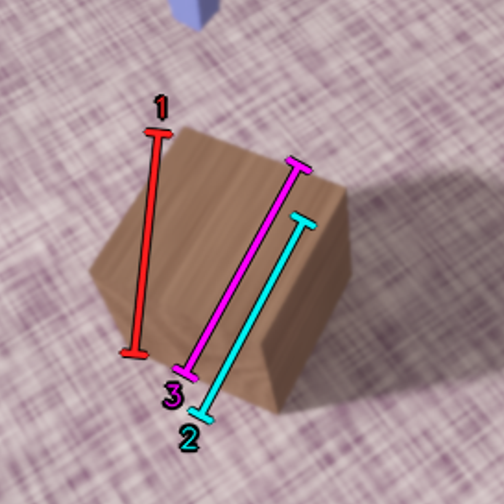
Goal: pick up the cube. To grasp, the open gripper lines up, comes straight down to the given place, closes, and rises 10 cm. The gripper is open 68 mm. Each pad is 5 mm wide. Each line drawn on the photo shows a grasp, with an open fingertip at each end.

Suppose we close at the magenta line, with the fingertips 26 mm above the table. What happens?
It's held firmly, and lifts cleanly.
